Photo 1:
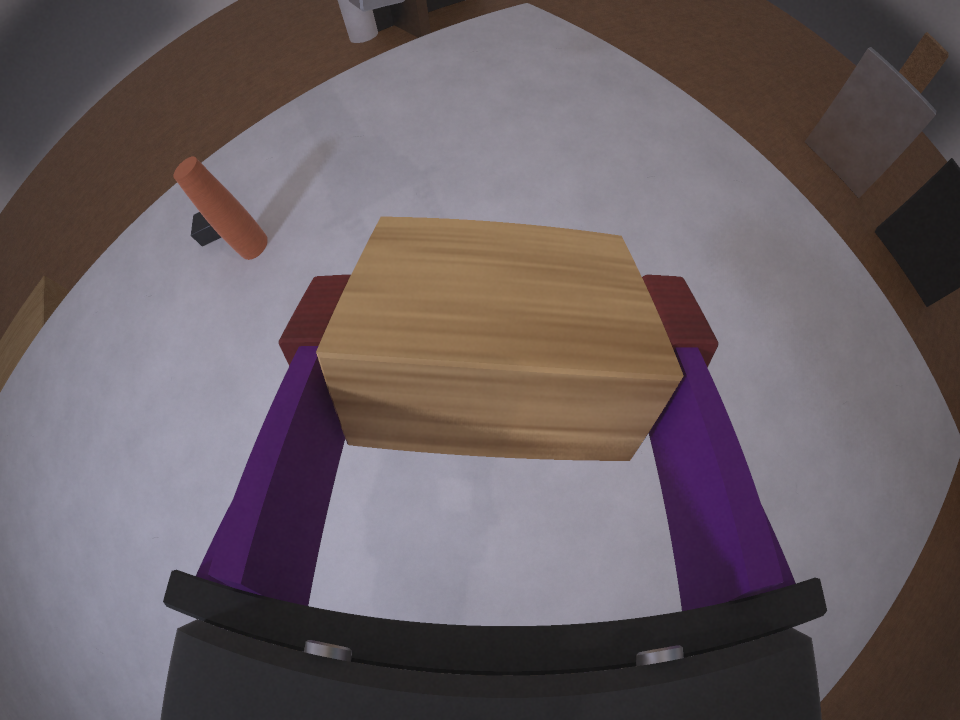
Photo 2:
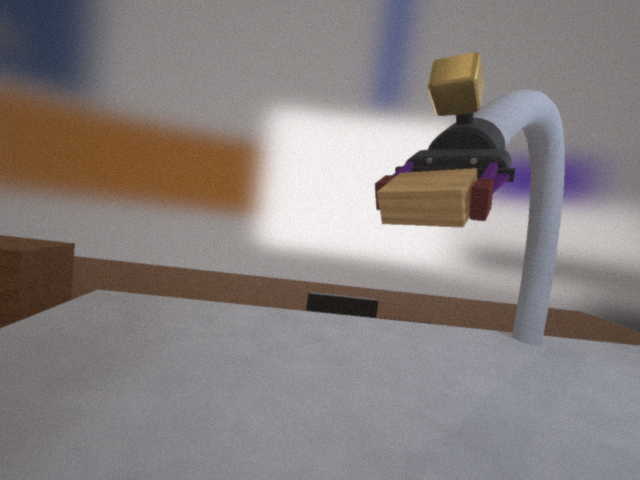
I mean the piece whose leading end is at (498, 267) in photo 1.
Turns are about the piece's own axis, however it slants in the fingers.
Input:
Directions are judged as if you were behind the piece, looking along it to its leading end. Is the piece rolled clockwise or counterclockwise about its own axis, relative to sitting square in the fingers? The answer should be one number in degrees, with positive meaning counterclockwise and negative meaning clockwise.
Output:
-5
